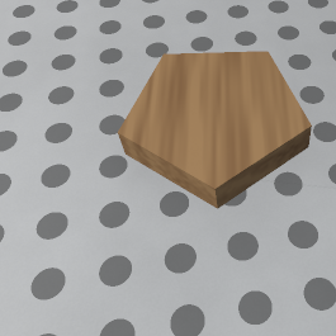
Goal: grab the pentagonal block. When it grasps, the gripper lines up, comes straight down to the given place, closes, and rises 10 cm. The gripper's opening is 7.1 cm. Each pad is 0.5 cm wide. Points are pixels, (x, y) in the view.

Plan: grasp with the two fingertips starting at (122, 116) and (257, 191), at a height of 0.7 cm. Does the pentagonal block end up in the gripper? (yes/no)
yes
